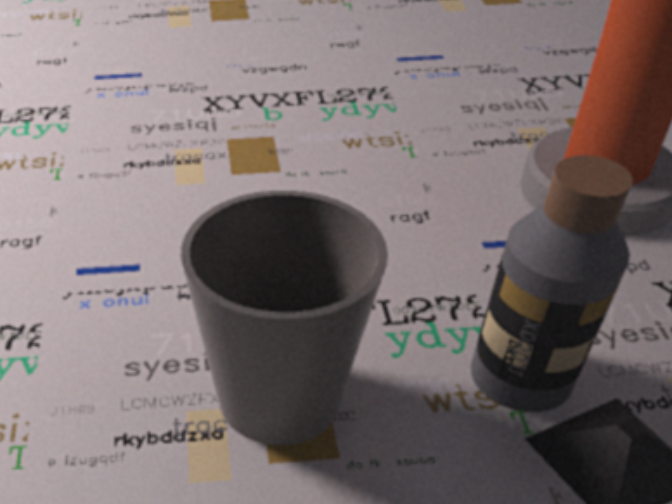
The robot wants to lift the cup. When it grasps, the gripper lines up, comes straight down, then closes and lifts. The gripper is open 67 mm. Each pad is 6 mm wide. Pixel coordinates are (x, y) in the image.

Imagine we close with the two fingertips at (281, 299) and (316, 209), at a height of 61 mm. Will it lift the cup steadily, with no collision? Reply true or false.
true
